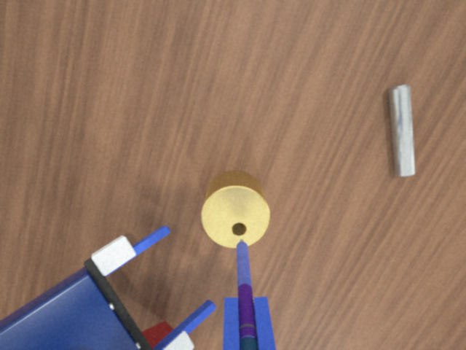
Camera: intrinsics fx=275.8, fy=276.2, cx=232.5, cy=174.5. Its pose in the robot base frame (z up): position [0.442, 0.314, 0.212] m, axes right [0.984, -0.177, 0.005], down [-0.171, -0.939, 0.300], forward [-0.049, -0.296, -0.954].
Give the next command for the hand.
Move the held pen 1 mm left. Then guide it straight in.
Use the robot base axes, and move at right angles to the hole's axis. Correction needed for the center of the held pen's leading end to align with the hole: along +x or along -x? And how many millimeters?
1 mm -x
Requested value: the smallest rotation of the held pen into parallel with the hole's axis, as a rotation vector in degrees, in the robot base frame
[0, 0, 0]
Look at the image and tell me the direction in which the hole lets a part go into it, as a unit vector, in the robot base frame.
[0.00, 0.00, -1.00]
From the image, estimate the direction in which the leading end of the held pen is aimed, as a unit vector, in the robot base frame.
[0.00, 0.00, -1.00]
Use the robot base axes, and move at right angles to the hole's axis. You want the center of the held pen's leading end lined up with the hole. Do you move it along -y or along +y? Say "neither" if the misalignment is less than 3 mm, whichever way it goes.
neither
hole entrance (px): [239, 229]
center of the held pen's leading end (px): [241, 238]
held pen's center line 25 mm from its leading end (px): [243, 261]
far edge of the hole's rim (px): [239, 236]
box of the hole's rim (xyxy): [231, 223, 246, 236]
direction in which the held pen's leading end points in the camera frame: [0.00, -0.30, 0.95]
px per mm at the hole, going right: 1.4
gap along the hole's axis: 14 mm
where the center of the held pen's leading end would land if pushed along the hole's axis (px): [240, 228]
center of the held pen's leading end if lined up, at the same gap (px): [239, 239]
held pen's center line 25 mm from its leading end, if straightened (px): [243, 261]
